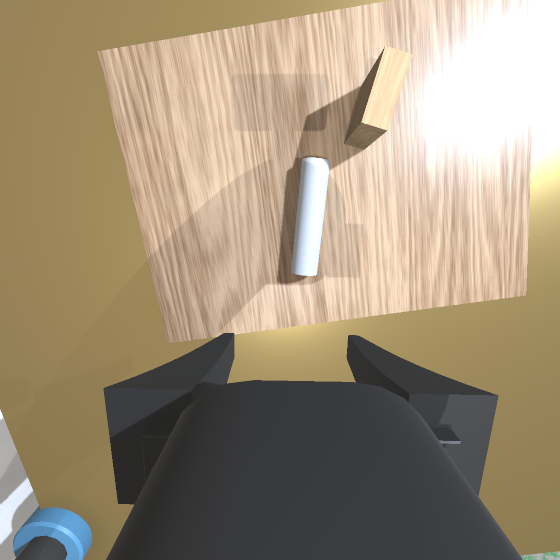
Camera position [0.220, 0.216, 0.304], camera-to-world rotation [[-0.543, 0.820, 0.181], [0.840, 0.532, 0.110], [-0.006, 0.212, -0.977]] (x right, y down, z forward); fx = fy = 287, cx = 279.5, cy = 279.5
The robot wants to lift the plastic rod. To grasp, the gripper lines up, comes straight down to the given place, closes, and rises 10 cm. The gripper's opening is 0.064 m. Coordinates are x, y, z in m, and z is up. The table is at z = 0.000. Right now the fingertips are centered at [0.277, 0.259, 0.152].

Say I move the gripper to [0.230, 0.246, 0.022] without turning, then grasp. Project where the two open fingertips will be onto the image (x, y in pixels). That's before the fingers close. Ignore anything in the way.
[268, 242] and [334, 244]

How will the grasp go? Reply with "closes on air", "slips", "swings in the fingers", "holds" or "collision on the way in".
slips

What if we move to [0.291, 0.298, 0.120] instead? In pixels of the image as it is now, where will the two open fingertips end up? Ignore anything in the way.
[278, 368] and [369, 370]

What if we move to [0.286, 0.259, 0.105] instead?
[238, 326] and [325, 328]

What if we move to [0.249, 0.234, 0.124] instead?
[230, 271] and [331, 273]

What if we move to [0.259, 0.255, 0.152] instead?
[244, 315] and [359, 317]

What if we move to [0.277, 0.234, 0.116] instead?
[211, 303] and [305, 304]

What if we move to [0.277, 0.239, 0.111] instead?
[219, 304] and [310, 306]

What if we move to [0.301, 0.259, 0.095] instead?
[230, 337] and [312, 338]

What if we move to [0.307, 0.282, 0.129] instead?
[246, 382] and [341, 384]
